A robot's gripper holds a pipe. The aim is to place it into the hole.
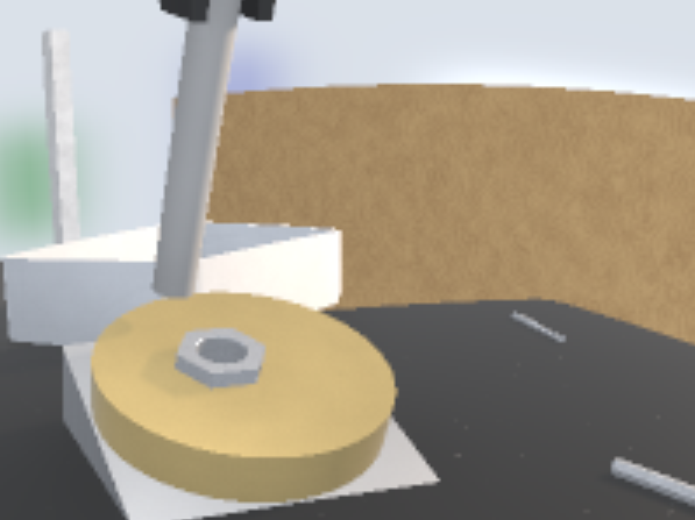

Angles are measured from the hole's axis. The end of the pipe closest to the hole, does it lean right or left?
It leans left.

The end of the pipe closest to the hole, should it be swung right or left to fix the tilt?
It should be swung right.

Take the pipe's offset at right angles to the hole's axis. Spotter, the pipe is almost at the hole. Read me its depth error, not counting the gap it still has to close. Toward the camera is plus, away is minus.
-26.2 mm

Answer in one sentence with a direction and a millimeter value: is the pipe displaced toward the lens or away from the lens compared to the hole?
It is displaced 26.2 mm away from the lens.

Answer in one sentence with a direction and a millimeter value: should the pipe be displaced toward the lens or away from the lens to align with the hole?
It should be displaced 26.2 mm toward the lens.

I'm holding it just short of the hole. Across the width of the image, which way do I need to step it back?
To the right.

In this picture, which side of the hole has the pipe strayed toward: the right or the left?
It has strayed toward the left.

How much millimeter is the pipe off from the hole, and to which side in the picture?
15.5 mm to the left
